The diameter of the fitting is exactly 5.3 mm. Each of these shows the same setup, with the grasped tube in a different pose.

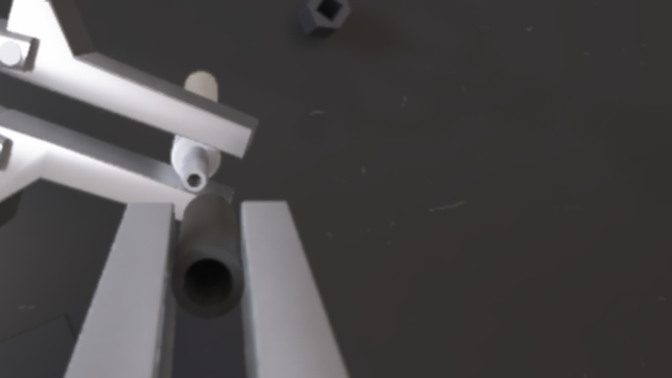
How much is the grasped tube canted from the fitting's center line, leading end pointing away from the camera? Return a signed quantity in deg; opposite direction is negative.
7.5

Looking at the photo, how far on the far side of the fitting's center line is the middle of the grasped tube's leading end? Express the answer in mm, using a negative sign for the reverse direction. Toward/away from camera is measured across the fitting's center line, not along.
1.6

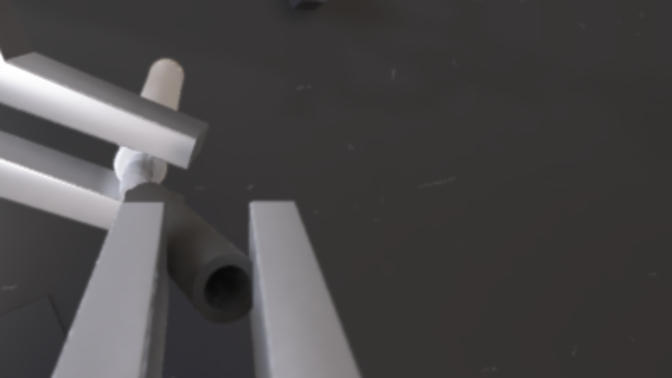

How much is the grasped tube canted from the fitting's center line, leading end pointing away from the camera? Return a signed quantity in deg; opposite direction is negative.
9.8

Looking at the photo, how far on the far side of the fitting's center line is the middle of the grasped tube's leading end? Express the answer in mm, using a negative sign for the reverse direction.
-1.7
